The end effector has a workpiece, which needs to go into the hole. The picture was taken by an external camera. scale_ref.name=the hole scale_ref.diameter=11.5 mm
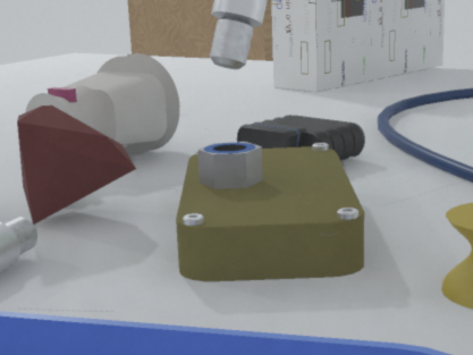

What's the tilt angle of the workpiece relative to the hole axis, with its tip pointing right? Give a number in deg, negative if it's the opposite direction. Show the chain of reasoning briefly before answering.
Tip at (226, 66)
10 mm back along its center line: (233, 32)
If it were straight, that would be at (224, 31)
The difference has a component of 8.8 px right
At about 3.43 px/mm, that's 8.8 / 3.43 = 2.6 mm
Its rear end leans asin(2.6 / 10) = 15° that way, so its tip points left
So: -15

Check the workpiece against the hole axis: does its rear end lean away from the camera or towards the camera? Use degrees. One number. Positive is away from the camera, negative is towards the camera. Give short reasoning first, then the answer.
If it were straight, the workpiece would be seen about 83° from end-on
It's seen about 98° from end-on
Its rear end leans 98 - 83 = 15° away from the camera, so its tip points towards the camera
So: +15

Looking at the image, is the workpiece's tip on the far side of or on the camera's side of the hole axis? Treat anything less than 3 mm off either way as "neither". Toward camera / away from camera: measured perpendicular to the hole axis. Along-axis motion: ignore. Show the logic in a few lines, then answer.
Tip at (226, 66), hole at (229, 148)
Gap along the axis ≈ 30.1 mm
Pushed straight in, it lands at (230, 166)
Its miss has a component of 18.9 px towards the camera
Scale that way ≈ 0.68 px/mm
Offset = 18.9 / 0.68 = 27.8 mm
So: Camera's side

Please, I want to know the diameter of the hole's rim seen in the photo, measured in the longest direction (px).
34 px

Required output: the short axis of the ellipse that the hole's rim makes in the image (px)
7 px

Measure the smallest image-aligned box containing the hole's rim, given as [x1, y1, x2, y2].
[212, 144, 246, 151]

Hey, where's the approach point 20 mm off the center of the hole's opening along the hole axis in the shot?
(226, 87)

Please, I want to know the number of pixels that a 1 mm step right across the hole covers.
3.0
